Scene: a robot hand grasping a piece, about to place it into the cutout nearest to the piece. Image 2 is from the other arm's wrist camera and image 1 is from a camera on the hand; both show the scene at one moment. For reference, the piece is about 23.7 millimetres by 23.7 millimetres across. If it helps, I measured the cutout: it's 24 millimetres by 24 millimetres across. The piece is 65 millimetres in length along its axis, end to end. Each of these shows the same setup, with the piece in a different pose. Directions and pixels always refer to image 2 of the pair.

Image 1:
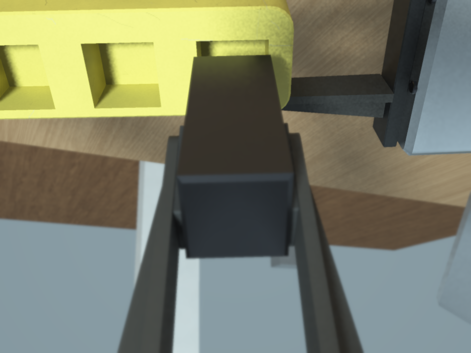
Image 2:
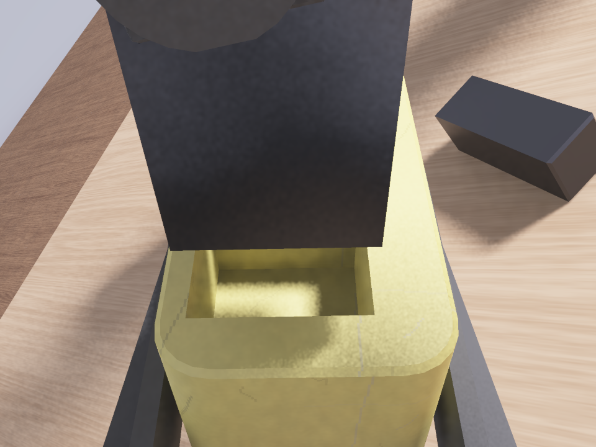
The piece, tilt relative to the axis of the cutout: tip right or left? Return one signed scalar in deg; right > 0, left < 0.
0

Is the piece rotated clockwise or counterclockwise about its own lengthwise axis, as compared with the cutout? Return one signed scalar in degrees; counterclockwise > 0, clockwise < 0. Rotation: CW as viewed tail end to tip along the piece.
0

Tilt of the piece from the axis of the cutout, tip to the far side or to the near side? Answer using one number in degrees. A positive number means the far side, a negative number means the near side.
1

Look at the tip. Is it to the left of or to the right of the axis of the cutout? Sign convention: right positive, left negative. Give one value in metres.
0.000
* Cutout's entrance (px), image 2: (281, 245)

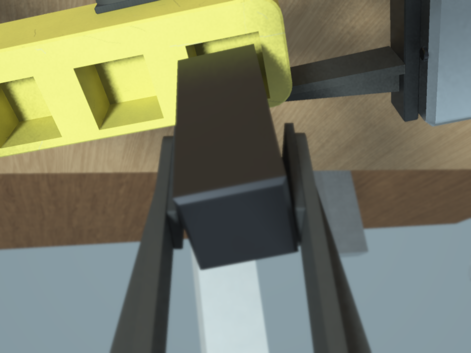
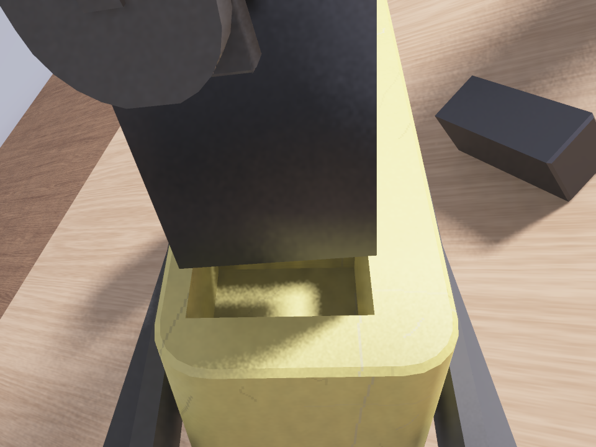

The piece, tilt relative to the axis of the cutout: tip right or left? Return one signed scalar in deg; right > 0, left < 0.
5

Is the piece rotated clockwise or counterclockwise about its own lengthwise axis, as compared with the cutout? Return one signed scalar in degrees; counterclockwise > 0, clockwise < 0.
0

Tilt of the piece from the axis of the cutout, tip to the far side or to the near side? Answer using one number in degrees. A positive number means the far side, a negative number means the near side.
2

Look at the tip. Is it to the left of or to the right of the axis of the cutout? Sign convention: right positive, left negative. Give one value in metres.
0.000
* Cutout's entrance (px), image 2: (281, 245)

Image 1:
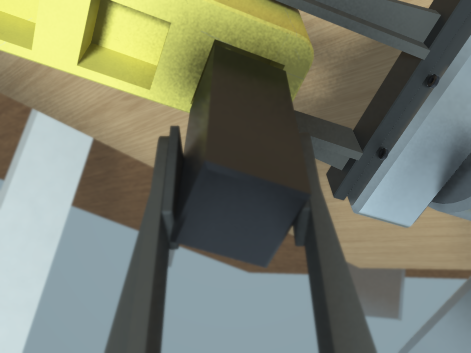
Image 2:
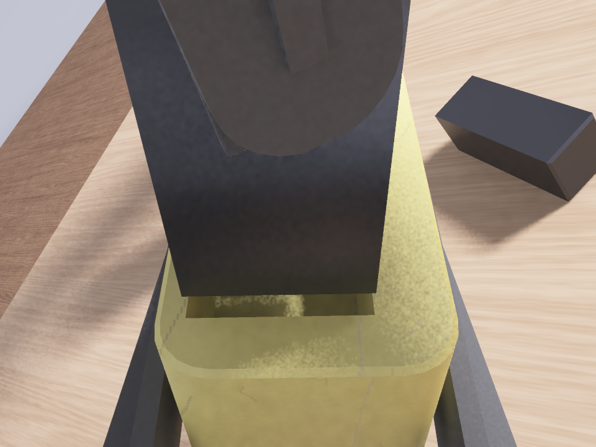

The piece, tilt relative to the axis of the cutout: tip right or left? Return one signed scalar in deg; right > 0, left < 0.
0

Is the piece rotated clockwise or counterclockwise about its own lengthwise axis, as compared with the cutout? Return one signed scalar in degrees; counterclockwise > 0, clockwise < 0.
0

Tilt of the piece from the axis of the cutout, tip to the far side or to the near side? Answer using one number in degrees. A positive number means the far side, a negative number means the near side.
-1

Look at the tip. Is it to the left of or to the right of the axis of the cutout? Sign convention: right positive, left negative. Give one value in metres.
0.000
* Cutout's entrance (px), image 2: (281, 245)

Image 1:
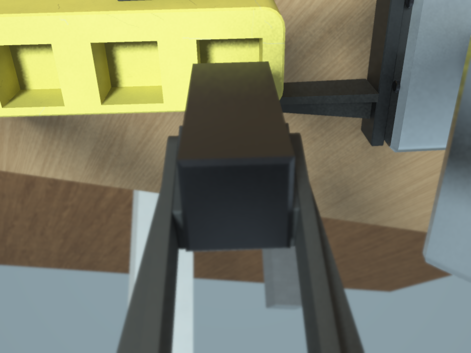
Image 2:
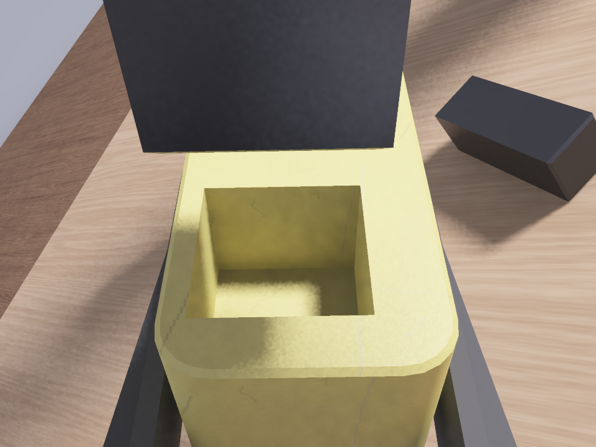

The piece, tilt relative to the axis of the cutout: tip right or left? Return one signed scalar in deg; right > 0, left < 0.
0

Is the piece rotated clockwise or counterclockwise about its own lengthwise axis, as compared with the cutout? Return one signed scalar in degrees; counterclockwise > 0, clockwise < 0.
0

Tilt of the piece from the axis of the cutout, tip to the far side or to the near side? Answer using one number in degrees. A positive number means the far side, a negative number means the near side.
0

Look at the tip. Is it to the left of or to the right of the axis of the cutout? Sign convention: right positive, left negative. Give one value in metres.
0.000
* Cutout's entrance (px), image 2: (281, 245)

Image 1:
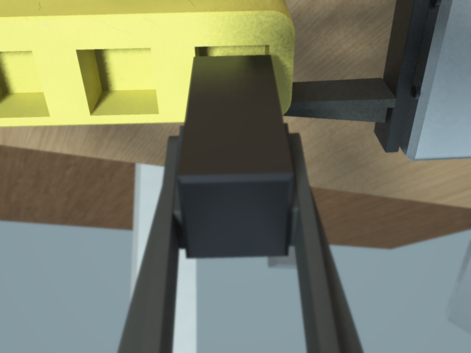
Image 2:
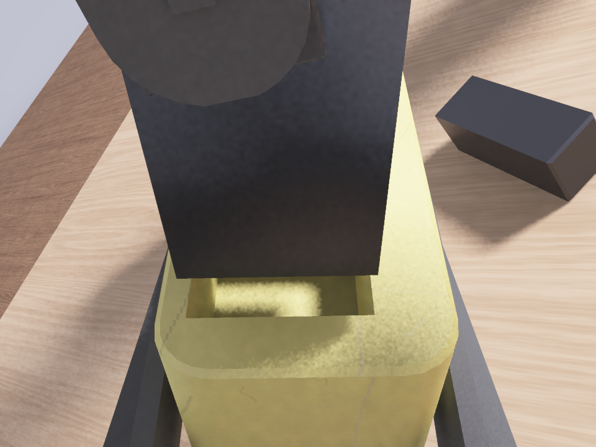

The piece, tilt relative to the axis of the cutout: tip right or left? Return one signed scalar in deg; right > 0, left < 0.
0

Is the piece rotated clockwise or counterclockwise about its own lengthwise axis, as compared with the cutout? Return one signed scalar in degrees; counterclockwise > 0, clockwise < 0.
0

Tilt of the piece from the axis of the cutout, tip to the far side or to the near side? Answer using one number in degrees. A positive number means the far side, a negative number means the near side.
0

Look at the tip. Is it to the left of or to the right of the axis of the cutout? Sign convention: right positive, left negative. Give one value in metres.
0.000
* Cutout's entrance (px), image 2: (281, 245)
